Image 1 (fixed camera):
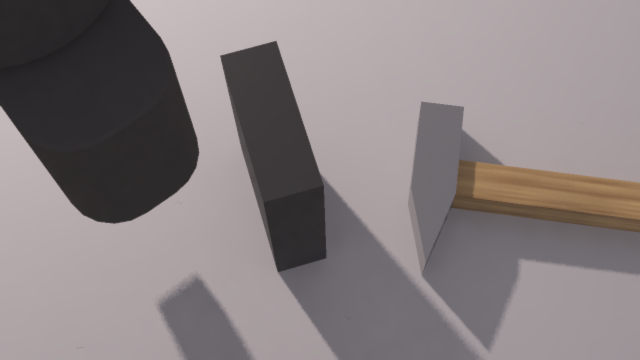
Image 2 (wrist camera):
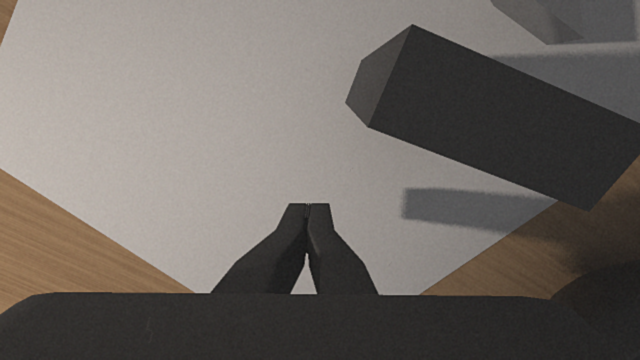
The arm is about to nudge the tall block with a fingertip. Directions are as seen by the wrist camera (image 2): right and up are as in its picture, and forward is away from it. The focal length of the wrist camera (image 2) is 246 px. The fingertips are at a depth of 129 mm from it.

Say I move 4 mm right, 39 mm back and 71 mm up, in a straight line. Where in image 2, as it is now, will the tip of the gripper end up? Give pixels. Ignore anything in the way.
(315, 45)

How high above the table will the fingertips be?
48 mm

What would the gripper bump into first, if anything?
The tall block

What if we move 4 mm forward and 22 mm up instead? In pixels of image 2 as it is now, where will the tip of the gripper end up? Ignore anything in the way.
(309, 178)

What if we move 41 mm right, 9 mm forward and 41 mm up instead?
(382, 144)

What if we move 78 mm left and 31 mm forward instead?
(191, 212)

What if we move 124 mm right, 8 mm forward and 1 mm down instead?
(531, 220)

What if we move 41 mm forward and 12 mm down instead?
(312, 227)
